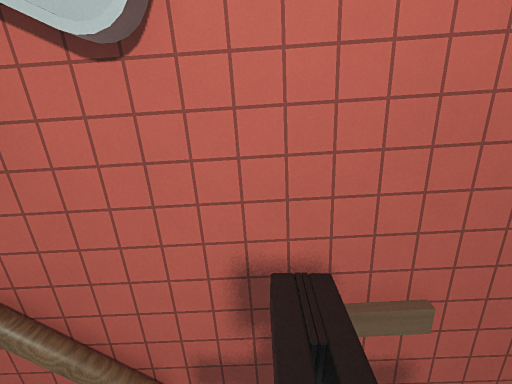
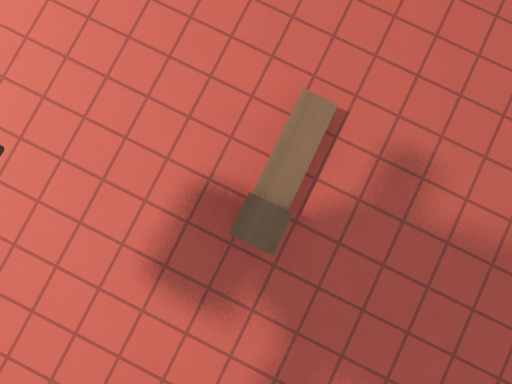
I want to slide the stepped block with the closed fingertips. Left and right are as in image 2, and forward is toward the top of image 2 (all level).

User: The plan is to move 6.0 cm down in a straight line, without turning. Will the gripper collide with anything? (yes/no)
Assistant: no
